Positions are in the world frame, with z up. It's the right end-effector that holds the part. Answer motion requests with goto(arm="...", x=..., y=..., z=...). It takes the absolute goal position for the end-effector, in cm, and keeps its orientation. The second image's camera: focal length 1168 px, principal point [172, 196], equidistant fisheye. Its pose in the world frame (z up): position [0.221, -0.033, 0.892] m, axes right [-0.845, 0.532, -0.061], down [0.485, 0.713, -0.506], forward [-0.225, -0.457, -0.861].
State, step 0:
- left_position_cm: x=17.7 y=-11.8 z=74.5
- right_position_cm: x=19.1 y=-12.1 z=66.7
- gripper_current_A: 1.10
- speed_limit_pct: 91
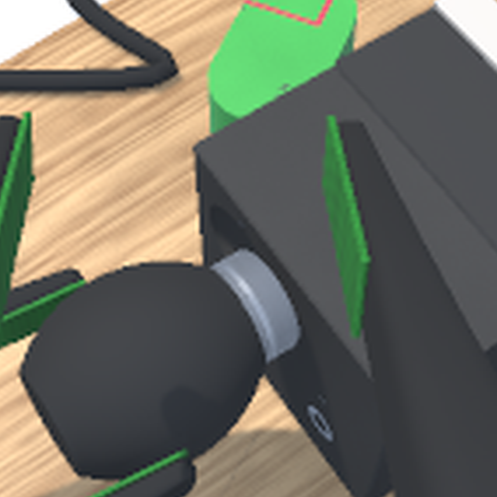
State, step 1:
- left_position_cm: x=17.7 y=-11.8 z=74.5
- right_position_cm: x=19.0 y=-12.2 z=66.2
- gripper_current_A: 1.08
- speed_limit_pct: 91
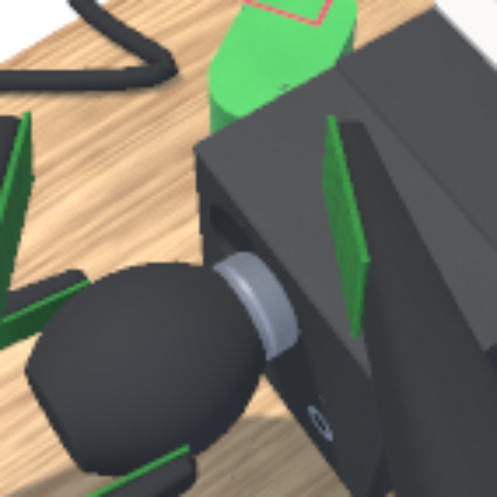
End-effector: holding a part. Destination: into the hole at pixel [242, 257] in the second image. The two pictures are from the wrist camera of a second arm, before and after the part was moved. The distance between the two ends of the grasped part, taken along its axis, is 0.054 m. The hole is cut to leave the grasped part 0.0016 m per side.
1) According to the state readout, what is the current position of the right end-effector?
x=19.0 y=-12.2 z=66.2
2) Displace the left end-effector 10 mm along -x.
goto(arm="left", x=16.7, y=-11.8, z=74.5)
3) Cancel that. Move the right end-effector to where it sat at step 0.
goto(arm="right", x=19.1, y=-12.1, z=66.7)
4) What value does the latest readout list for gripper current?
1.08 A
